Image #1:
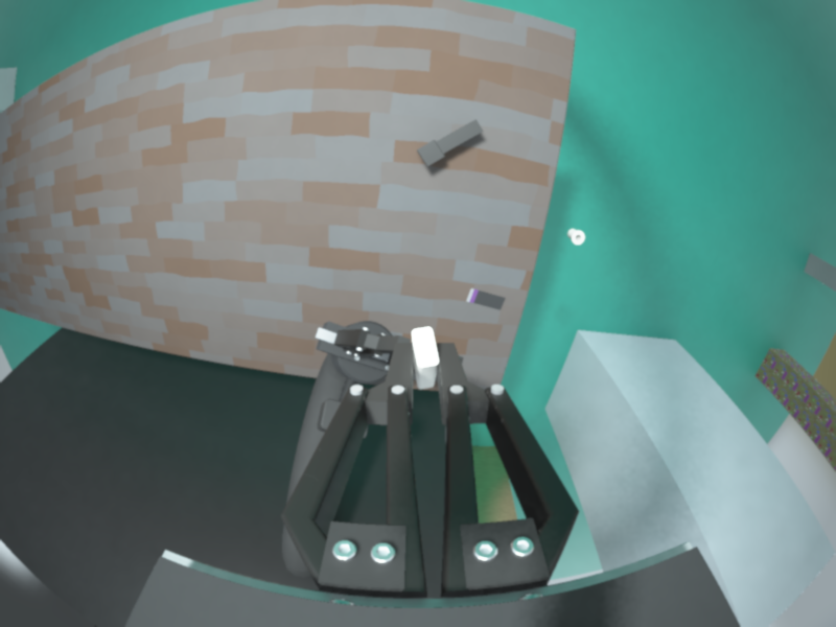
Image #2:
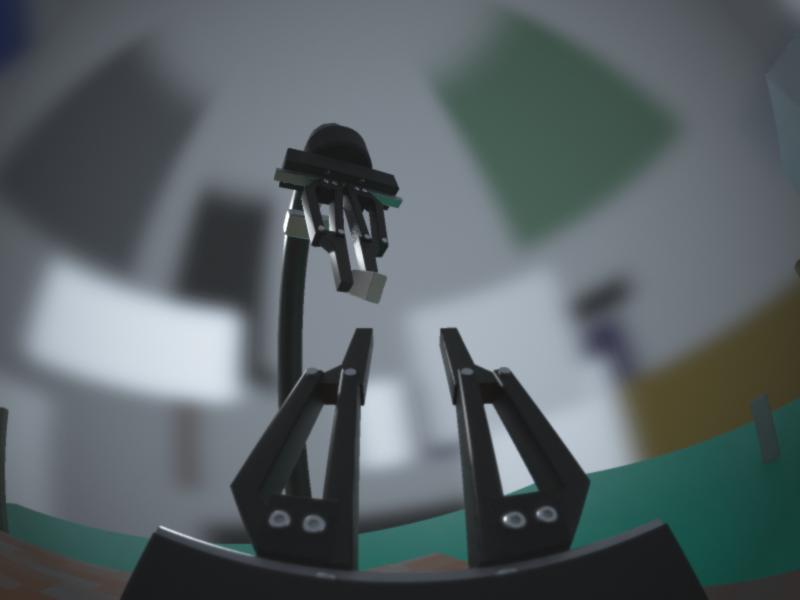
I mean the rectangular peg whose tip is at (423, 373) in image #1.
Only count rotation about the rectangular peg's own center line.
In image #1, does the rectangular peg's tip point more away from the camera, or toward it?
away
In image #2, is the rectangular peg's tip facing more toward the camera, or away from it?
toward
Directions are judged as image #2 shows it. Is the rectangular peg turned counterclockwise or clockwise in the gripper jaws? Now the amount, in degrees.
clockwise, 10.0°
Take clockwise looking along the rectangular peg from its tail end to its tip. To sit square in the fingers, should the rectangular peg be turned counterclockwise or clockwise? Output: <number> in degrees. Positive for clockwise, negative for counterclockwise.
10.0
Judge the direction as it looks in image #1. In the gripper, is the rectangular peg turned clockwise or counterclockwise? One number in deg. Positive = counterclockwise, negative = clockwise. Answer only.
10.0
